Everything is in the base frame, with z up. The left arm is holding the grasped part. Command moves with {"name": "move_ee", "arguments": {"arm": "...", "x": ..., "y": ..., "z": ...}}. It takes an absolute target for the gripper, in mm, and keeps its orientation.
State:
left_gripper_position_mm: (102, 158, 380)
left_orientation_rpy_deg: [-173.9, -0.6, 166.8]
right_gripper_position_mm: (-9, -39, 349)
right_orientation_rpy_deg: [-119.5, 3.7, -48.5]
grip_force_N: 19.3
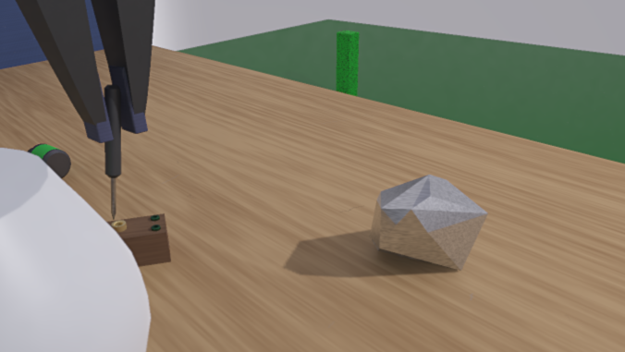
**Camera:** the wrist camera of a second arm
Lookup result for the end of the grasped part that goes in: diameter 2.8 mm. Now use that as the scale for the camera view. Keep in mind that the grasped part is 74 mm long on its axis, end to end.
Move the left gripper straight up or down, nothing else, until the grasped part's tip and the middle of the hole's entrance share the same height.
{"name": "move_ee", "arguments": {"arm": "left", "x": 102, "y": 158, "z": 379}}

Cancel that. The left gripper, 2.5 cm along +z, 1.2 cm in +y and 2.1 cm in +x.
{"name": "move_ee", "arguments": {"arm": "left", "x": 123, "y": 170, "z": 405}}
